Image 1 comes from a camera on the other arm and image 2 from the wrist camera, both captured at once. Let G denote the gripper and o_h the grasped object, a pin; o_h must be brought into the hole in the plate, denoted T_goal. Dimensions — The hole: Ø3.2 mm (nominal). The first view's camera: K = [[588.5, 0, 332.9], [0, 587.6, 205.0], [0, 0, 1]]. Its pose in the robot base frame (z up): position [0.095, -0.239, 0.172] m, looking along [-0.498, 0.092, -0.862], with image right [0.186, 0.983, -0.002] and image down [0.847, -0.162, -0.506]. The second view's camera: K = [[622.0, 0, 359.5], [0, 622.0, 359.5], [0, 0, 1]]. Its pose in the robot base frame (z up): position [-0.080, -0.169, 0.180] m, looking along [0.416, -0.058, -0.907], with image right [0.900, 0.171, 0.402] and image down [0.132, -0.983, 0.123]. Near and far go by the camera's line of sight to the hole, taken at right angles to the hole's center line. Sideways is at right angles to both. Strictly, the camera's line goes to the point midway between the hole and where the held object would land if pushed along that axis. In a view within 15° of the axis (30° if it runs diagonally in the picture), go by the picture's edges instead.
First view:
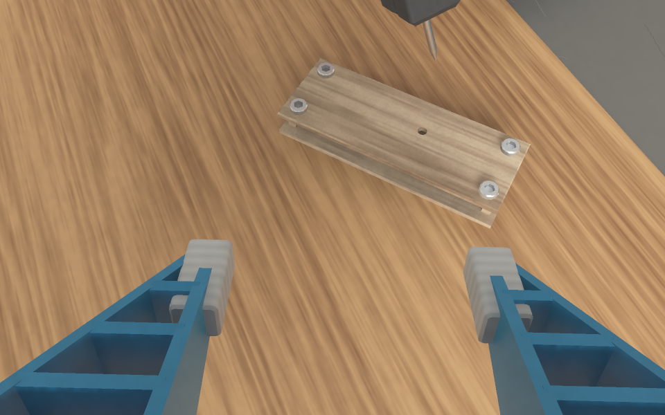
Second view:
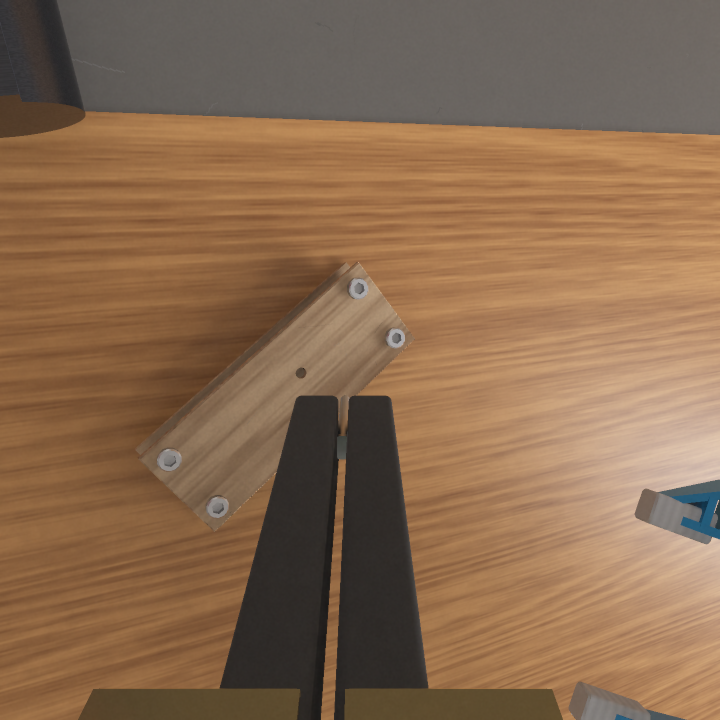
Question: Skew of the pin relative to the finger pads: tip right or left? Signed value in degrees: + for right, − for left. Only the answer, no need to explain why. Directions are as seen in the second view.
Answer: 0
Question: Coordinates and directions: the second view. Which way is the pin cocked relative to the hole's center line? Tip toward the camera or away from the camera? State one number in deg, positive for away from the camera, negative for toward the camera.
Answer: +17
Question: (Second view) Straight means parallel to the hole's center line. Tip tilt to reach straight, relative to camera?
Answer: 17° toward the camera.
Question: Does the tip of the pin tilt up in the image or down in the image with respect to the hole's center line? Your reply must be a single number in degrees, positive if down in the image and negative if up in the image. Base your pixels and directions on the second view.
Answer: -20
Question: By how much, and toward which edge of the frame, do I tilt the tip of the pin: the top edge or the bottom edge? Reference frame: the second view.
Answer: 20° toward the bottom edge
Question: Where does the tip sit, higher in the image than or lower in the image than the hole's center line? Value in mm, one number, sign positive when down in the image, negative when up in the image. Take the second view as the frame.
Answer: +0.3
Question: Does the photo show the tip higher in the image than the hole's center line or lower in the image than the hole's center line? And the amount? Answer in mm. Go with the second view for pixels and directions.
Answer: 0.3 mm lower
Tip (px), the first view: (435, 61)
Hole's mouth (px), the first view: (422, 131)
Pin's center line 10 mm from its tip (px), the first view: (428, 30)
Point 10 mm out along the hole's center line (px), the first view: (426, 112)
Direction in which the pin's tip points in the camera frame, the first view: [0.32, 0.72, 0.62]
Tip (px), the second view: (345, 394)
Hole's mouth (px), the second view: (301, 373)
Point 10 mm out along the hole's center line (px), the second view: (312, 378)
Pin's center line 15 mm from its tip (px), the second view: (344, 420)
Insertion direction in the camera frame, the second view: [-0.40, -0.12, 0.91]
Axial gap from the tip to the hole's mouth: 33.6 mm
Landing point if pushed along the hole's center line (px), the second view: (301, 374)
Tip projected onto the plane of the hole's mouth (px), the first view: (421, 131)
